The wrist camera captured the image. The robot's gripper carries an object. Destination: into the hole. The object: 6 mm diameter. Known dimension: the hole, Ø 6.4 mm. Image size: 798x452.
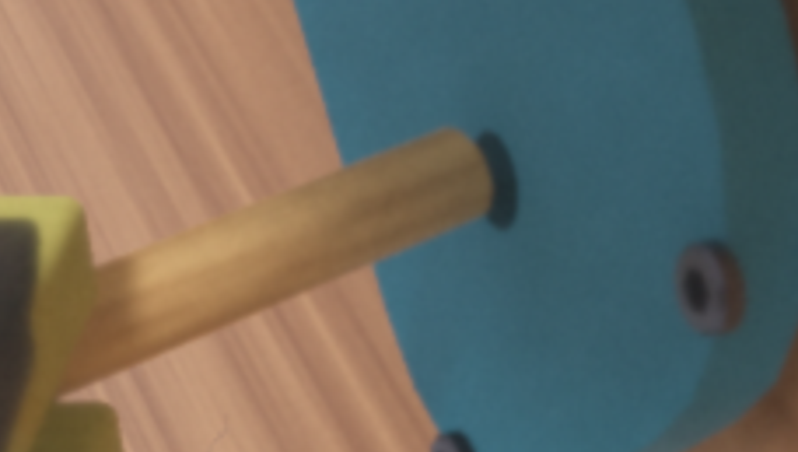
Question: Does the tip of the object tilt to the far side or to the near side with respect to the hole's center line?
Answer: far side
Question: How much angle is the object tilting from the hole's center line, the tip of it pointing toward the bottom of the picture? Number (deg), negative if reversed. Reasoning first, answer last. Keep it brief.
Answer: Tip at [460, 173]
20 mm back along its center line: [192, 284]
If it were straight, that would be at [151, 225]
The difference has a component of 64.0 px toward the bottom of the picture
At about 17.38 px/mm, that's 64.0 / 17.38 = 3.7 mm
Its back end leans asin(3.7 / 20) = 11° that way, so its tip points toward the top of the picture
Answer: -11
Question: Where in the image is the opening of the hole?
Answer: [494, 180]
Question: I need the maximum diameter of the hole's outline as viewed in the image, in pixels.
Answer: 102
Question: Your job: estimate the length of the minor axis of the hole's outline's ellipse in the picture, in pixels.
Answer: 43
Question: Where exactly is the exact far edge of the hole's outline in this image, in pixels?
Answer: [473, 184]
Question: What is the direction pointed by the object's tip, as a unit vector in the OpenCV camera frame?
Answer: [0.70, -0.37, 0.61]
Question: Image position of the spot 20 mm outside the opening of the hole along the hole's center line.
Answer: [190, 233]
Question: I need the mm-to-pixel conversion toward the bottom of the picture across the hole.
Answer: 16.0
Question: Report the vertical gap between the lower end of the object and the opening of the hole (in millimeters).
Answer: 2.1
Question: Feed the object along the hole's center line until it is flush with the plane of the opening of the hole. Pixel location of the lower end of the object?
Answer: [490, 168]
